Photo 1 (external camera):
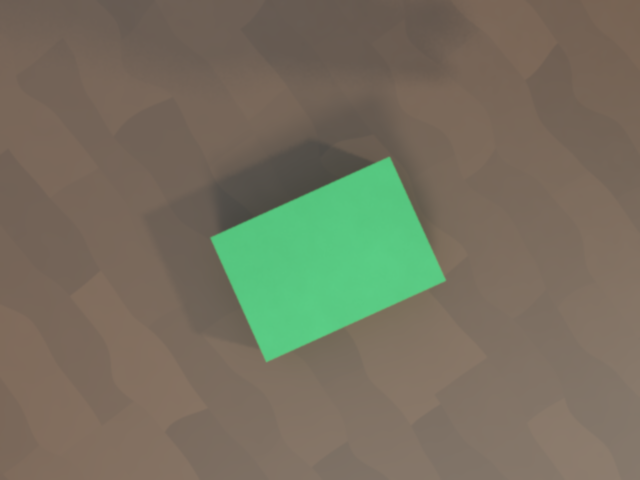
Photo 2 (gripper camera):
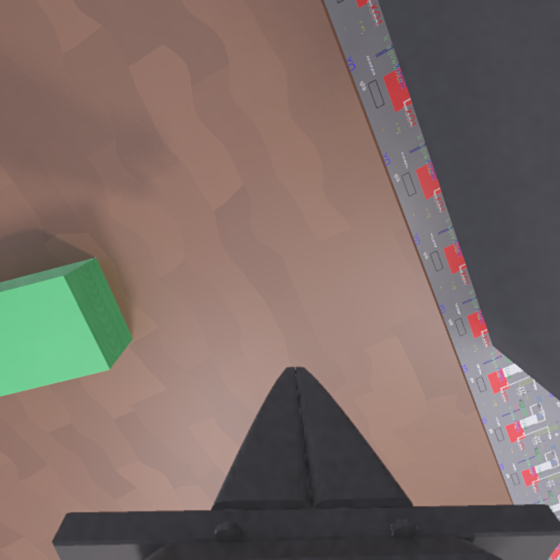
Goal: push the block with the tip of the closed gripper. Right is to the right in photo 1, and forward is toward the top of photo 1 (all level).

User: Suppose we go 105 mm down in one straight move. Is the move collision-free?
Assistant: No.
